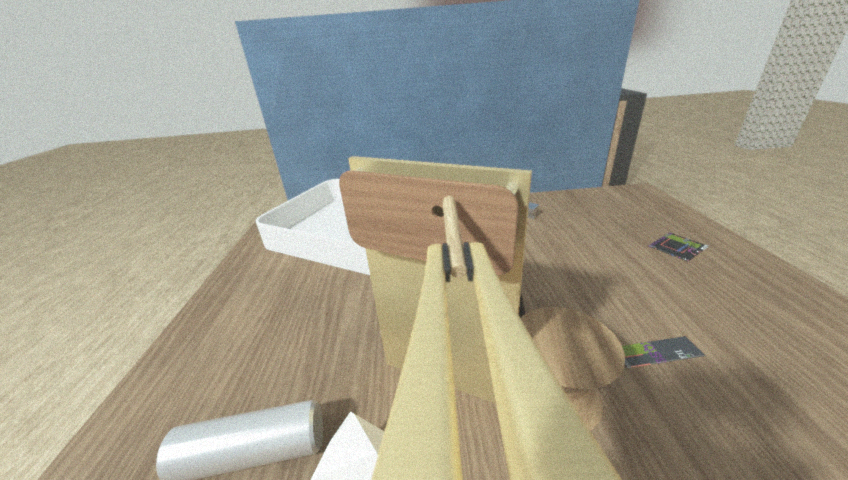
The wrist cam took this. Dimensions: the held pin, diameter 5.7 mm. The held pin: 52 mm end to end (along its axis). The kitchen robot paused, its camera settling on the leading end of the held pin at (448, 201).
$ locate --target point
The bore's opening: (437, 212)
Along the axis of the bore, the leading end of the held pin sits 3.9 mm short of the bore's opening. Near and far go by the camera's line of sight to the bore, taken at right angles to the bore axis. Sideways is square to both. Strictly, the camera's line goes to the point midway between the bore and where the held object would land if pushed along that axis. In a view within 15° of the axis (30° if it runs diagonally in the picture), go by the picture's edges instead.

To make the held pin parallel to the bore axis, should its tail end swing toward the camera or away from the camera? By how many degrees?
Away, 16°
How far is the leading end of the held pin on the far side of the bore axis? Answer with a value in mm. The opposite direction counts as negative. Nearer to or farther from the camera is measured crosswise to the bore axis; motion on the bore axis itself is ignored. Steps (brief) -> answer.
Tip at (448, 201), bore at (437, 212)
Gap along the axis ≈ 3.9 mm
Pushed straight in, it lands at (451, 198)
Its miss has a component of 19.8 px toward the camera
Scale that way ≈ 1.75 px/mm
Offset = 19.8 / 1.75 = 11.3 mm
=> -11.3
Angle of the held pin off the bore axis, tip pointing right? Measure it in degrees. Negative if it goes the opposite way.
-20
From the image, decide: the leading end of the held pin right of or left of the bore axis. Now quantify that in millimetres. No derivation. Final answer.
Right, 0.4 mm
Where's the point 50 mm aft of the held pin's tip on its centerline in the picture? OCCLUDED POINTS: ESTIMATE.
(458, 267)
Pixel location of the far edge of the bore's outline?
(433, 216)
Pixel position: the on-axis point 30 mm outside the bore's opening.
(409, 242)
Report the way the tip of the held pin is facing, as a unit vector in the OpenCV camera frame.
[0.00, -0.52, 0.85]
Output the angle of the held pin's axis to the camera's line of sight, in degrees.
26°
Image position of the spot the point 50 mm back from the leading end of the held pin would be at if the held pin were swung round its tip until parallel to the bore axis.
(394, 259)
